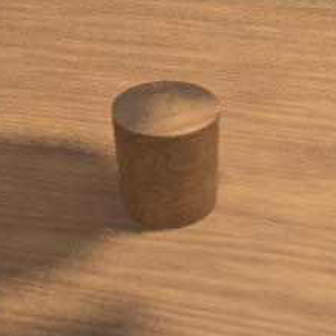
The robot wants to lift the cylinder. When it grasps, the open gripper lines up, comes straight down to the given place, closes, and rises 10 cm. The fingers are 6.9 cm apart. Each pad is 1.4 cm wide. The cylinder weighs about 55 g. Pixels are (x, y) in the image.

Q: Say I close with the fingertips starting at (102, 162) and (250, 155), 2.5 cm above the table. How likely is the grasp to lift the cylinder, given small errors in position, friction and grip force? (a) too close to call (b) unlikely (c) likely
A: c
